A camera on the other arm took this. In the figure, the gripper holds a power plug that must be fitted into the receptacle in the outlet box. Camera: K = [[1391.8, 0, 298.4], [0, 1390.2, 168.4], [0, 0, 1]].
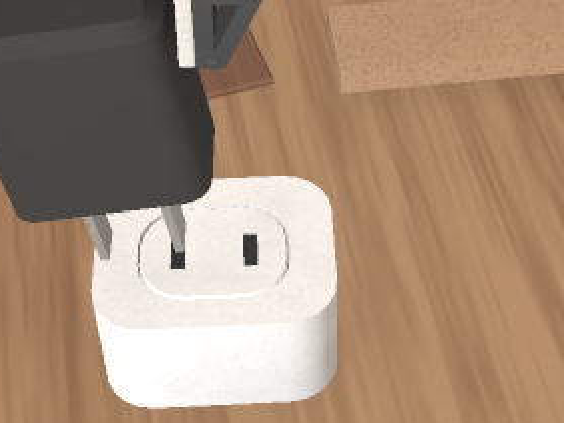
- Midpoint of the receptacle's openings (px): [214, 250]
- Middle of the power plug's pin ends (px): [144, 242]
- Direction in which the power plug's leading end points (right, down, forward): [0.16, 0.68, 0.72]
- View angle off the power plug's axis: 43.2°
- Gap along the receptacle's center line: 6.7 mm
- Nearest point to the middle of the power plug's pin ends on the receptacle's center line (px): [211, 225]
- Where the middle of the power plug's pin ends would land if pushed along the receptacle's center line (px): [148, 268]
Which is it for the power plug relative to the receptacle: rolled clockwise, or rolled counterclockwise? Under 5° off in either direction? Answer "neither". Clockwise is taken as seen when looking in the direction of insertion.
neither
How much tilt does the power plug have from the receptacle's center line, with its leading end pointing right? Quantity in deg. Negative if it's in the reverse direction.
8.1
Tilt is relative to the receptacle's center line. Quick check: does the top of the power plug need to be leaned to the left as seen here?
No.
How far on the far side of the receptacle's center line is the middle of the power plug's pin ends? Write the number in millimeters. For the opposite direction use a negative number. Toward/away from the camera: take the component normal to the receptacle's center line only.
-2.0
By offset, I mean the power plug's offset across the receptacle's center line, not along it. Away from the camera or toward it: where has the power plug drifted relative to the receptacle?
Toward it
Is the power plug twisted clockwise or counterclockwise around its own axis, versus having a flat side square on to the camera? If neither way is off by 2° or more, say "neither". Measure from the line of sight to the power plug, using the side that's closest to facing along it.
Clockwise
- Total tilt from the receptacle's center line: 8.1°
